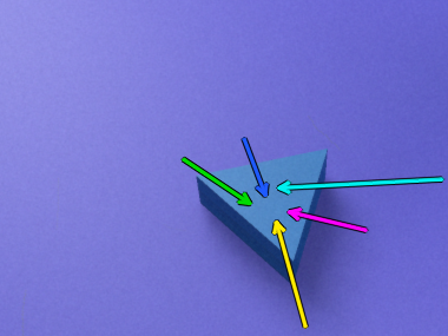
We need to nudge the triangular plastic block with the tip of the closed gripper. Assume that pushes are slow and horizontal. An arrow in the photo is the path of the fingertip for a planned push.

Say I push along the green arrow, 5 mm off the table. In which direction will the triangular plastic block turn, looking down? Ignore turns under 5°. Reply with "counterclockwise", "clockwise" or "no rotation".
counterclockwise
